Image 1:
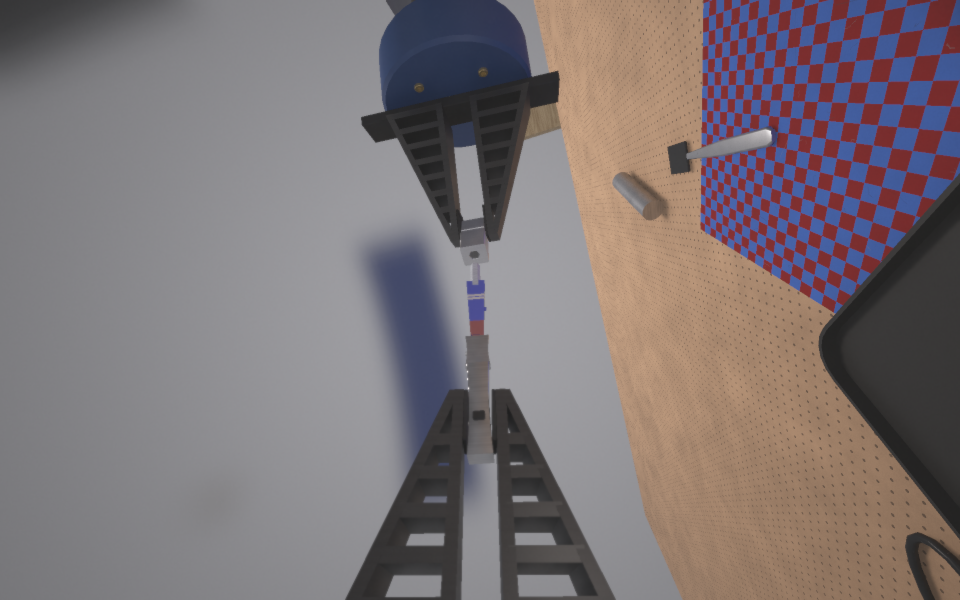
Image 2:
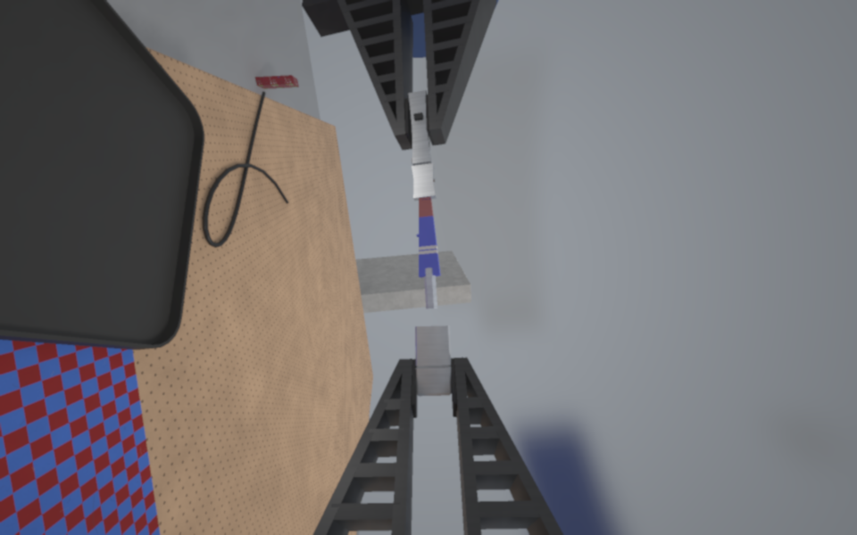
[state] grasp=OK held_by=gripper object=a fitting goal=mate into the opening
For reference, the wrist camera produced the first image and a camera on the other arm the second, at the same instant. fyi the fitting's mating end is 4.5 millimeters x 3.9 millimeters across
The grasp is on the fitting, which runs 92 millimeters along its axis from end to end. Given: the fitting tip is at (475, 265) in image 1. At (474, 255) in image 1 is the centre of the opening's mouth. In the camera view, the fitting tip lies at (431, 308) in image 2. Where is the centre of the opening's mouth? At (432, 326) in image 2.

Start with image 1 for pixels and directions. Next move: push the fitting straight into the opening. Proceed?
Not yet. Roll the fitting 7° anticlockwise, as seen from its back end. Move the fitting 1.1 mm toward the viewer. Then push it straight in.
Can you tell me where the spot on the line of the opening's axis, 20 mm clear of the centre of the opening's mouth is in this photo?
(474, 282)
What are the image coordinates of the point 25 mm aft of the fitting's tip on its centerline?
(476, 301)
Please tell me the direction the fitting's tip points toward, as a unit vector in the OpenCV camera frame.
[-0.03, -0.70, 0.72]
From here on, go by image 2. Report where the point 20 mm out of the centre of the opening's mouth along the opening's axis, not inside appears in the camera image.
(430, 274)
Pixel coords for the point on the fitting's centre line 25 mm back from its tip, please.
(427, 246)
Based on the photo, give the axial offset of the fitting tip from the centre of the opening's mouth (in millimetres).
6.7
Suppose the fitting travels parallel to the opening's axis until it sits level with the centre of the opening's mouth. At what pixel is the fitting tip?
(432, 326)
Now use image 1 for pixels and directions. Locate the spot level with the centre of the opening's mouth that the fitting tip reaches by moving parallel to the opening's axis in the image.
(475, 256)
